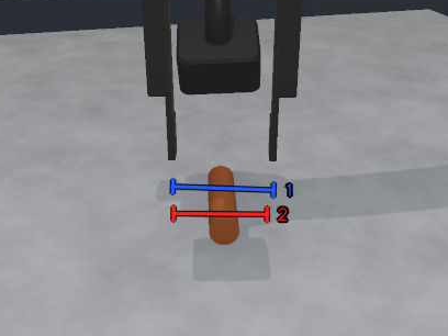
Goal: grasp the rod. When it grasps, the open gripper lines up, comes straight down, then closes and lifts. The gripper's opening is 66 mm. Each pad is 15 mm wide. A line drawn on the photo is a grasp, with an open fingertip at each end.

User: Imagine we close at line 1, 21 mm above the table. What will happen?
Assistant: The fingers miss it, and close on air.
